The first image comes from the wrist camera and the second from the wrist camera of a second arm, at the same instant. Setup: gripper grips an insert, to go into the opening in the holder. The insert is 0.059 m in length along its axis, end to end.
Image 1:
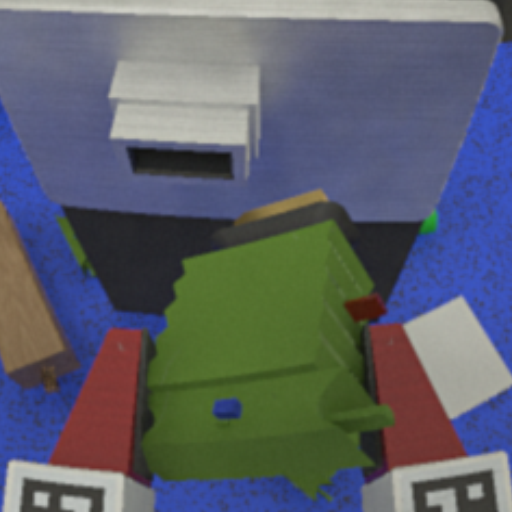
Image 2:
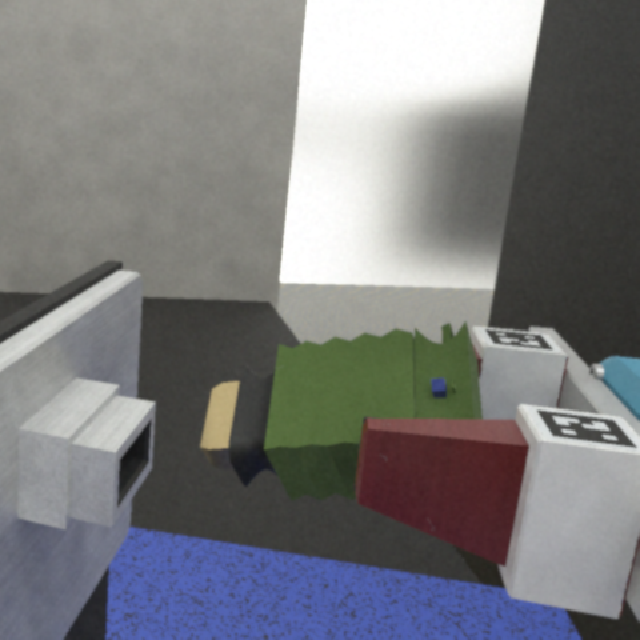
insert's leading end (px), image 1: [288, 212]
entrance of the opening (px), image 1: [180, 163]
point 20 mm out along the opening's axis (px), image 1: [169, 240]
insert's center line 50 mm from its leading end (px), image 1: [250, 413]
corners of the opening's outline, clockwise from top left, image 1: [130, 148], [228, 154], [229, 177], [136, 172]
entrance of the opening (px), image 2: [135, 461]
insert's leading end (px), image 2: [211, 426]
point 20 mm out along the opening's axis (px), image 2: [223, 479]
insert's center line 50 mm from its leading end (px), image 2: [430, 408]
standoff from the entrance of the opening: 12.1 mm
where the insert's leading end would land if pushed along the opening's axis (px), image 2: [164, 417]
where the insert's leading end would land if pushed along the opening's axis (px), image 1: [289, 166]

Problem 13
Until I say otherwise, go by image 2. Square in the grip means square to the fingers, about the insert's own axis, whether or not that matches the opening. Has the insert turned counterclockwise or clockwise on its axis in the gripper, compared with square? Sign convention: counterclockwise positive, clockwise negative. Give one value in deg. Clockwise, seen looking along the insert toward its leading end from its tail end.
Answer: 28

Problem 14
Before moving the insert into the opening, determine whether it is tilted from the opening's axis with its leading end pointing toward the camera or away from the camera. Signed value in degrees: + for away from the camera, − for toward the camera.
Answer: 14

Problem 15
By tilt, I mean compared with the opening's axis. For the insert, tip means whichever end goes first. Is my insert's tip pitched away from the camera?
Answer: Yes.

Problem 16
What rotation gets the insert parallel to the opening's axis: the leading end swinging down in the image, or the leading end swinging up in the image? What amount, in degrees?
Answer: up, 14 degrees

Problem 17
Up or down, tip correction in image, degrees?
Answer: Up 14°

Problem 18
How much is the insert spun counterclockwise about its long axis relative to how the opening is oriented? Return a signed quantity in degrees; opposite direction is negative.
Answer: 30

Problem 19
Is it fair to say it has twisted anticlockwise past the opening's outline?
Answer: Yes

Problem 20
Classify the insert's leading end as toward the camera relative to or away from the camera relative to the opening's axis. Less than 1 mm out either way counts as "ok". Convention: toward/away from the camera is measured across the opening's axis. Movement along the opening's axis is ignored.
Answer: away

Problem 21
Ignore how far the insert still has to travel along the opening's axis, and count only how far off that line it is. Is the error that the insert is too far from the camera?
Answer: Yes
